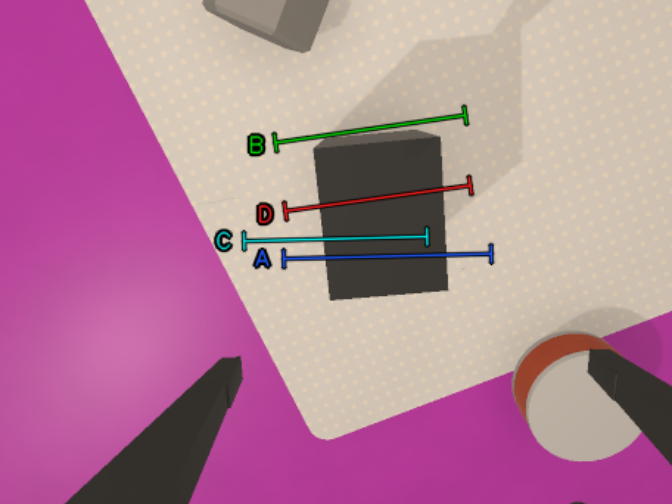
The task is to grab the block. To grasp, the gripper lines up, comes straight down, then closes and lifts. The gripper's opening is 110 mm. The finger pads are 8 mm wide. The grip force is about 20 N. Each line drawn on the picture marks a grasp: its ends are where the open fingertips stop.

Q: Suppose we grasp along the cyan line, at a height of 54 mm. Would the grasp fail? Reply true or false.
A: true
